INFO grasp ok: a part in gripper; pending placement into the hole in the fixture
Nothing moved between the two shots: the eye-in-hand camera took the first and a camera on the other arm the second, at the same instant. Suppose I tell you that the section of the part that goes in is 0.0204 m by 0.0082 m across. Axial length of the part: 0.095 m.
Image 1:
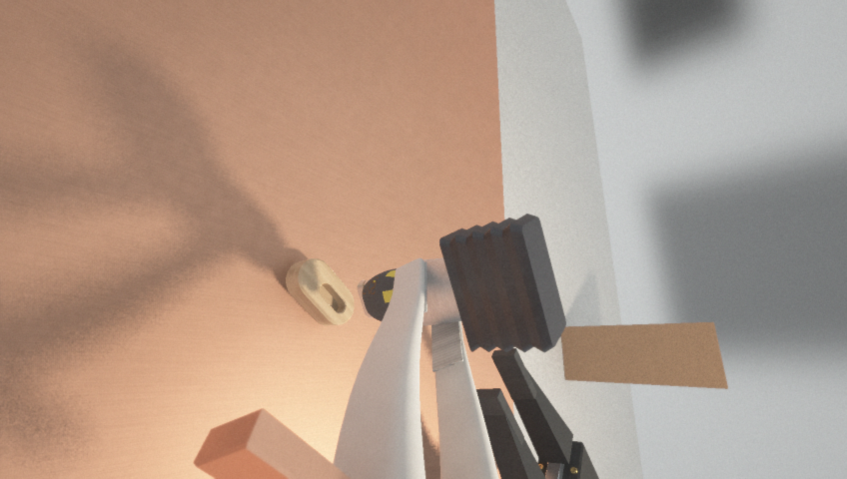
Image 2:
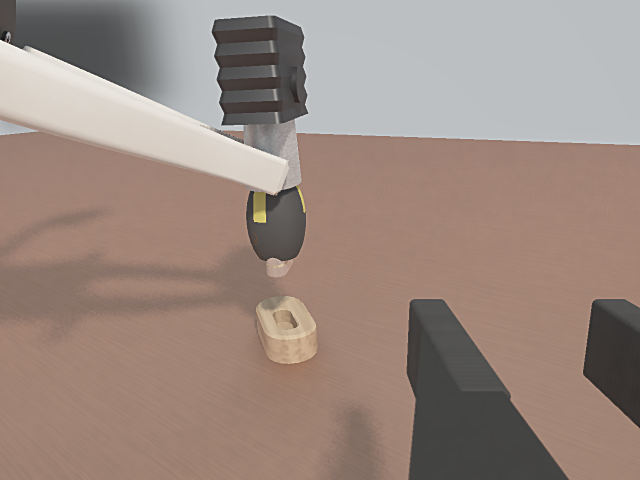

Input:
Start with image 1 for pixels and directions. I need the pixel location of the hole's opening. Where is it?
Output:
(333, 298)
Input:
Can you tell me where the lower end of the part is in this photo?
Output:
(366, 299)
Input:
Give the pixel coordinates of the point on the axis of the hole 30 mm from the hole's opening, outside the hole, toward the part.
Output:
(370, 293)
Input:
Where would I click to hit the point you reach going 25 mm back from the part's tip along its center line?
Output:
(402, 295)
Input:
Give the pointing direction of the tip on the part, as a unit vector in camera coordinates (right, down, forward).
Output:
[-0.79, 0.17, 0.59]
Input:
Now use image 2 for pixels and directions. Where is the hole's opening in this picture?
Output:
(284, 318)
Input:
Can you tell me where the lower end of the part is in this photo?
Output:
(280, 268)
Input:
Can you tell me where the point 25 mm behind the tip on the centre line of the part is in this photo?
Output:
(276, 211)
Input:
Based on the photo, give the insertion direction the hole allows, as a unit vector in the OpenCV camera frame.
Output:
[0.05, 0.95, 0.31]
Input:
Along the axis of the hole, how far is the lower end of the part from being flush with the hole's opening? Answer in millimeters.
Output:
24.7 mm
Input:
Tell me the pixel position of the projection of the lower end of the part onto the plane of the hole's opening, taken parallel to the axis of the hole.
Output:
(284, 321)
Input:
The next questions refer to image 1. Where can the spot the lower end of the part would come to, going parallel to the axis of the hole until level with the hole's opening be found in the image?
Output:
(335, 302)
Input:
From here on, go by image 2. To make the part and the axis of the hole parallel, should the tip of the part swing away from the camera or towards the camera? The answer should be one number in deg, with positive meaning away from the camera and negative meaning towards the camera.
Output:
0
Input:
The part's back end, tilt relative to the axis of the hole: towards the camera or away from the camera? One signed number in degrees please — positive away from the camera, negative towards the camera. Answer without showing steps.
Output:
0
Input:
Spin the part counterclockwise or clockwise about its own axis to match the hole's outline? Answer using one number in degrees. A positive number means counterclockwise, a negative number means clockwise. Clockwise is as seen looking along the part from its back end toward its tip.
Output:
+26
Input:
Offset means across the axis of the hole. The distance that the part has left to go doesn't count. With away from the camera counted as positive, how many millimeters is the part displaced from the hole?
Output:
-2.8 mm
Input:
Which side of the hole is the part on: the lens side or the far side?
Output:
the lens side
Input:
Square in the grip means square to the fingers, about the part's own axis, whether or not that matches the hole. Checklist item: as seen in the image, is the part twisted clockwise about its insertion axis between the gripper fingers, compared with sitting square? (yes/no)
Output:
Yes
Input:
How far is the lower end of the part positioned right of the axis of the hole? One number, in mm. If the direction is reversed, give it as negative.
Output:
-0.2
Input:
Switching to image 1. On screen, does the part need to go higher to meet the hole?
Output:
Yes
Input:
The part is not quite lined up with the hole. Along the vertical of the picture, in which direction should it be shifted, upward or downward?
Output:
Upward
